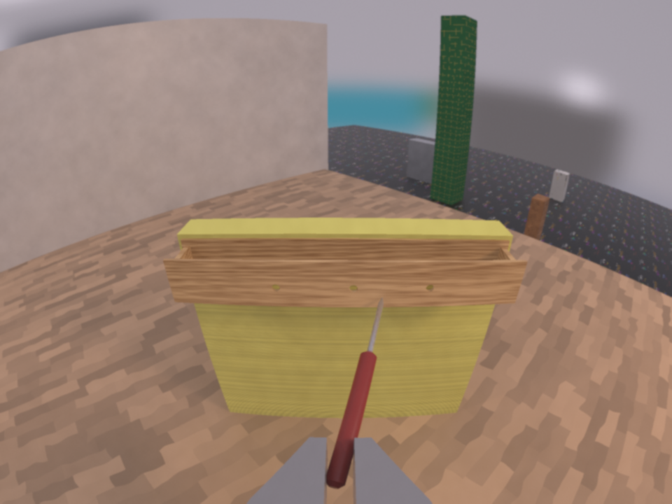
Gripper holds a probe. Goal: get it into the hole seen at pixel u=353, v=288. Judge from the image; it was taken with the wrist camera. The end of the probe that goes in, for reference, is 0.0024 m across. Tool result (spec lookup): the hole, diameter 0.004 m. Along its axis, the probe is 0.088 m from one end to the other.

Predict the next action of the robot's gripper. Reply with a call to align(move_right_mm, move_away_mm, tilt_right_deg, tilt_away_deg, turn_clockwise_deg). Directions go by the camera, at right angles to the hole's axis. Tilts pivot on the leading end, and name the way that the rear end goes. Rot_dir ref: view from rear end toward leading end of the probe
align(-12.8, -6.6, 16, -10, 0)

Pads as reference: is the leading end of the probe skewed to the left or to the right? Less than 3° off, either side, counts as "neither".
Right

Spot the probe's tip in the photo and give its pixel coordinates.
(382, 297)

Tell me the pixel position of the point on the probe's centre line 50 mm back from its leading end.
(359, 393)

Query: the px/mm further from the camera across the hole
1.8

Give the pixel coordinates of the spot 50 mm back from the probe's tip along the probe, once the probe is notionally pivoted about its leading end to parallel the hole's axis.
(395, 380)

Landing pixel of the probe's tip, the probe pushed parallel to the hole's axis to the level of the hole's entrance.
(382, 297)

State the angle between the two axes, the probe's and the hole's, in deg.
19°
